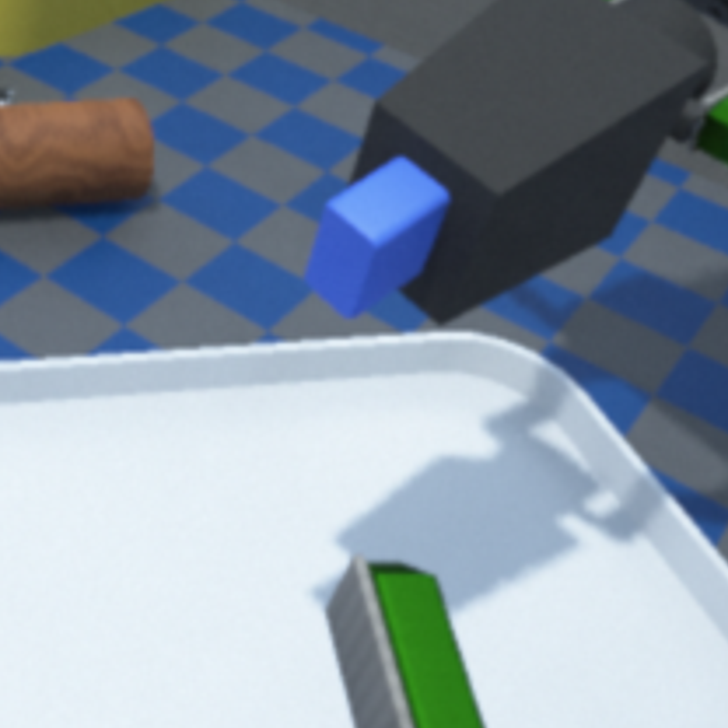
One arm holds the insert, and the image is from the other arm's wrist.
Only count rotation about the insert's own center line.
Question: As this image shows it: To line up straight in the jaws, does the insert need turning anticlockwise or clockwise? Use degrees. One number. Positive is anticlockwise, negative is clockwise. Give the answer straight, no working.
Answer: 9
